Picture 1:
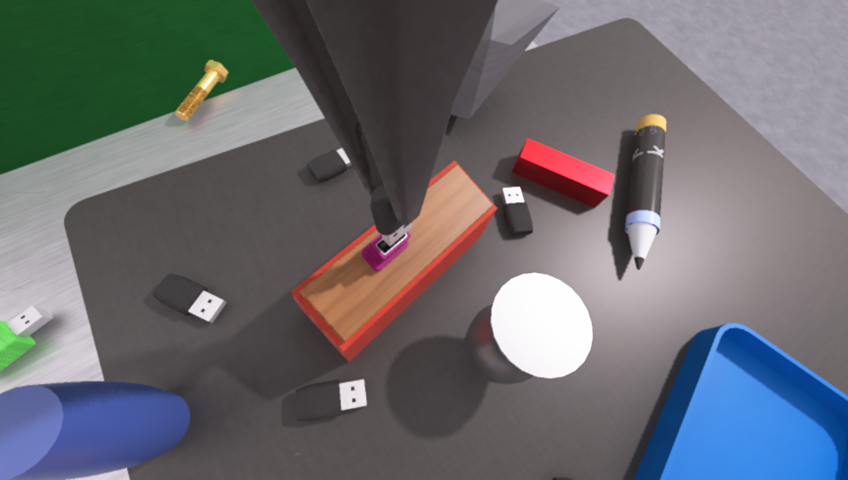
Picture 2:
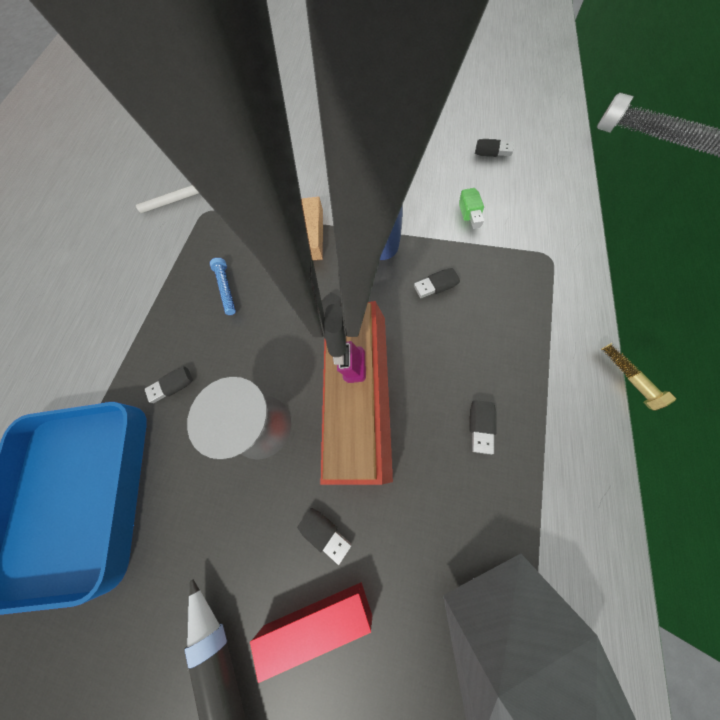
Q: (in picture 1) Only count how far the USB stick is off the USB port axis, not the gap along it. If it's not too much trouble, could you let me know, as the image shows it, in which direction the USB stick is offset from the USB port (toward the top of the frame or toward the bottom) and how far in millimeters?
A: Toward the top of the frame, 1.0 mm
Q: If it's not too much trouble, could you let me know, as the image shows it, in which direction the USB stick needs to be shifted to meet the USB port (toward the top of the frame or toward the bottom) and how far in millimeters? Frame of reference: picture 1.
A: Toward the bottom of the frame, 1.0 mm
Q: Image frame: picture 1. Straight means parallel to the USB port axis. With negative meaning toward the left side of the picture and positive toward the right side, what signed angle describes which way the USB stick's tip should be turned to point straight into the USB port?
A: -16°
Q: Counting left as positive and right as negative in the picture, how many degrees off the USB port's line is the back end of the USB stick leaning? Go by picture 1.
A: 16°
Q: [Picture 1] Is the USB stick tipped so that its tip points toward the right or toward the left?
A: Its tip points toward the right.
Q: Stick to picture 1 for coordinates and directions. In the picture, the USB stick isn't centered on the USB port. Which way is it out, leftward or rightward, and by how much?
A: Rightward, 0.9 mm
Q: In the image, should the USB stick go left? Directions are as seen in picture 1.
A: Yes
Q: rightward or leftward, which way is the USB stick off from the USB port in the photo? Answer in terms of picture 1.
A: rightward
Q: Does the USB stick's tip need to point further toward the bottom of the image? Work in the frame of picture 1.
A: No
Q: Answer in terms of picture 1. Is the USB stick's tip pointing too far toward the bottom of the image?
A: Yes
